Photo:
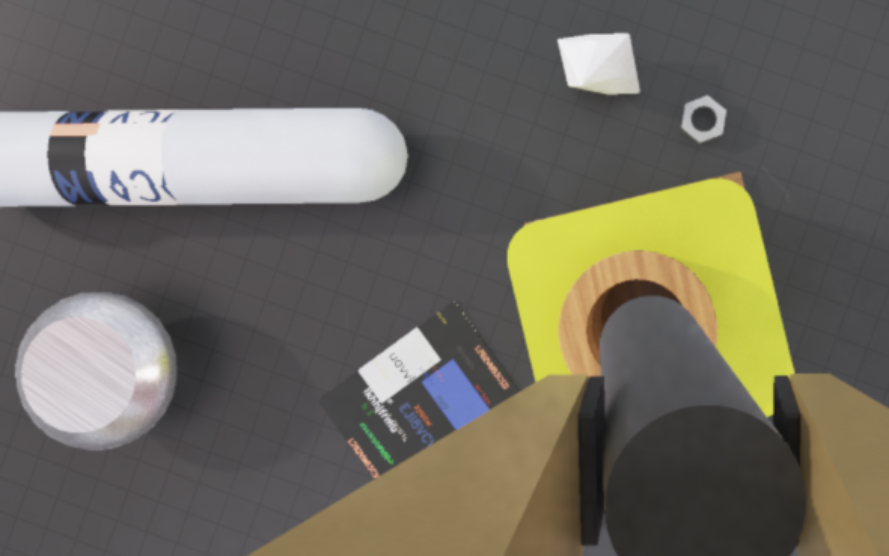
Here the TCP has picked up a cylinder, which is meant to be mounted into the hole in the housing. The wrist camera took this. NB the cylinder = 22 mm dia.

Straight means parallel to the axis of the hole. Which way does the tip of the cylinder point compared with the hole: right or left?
Left

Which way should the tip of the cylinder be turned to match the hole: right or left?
Right

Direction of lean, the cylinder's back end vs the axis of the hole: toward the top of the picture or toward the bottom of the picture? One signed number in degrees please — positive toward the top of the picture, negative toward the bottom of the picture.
-3.4

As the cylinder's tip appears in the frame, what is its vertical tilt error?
Tip tilted up

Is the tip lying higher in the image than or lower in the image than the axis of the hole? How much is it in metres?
Lower, 0.0013 m

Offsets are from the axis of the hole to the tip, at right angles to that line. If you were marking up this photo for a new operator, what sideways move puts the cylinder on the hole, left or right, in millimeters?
Left, 4.0 mm

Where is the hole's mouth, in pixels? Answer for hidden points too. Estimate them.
(637, 330)

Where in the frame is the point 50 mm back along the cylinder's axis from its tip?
(669, 398)

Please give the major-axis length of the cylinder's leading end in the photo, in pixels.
104 px

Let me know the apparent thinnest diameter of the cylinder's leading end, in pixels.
102 px

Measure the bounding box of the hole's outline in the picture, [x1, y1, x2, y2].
[586, 279, 689, 382]

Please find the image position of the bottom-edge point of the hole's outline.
(637, 382)

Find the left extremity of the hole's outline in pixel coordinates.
(586, 330)

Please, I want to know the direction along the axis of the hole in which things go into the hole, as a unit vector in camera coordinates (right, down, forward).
[0.02, 0.01, 1.00]

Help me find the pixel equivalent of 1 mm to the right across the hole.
4.2

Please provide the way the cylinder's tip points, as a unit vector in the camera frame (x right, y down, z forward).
[-0.07, -0.05, 1.00]

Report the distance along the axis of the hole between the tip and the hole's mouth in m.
Unclear from nearly end-on: probably 0.0160 to 0.0410 m. A side view would help.

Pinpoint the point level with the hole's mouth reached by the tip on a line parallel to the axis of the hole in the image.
(654, 336)

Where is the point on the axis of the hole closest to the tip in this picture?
(632, 341)

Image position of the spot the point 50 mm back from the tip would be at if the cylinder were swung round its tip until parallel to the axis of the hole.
(642, 380)
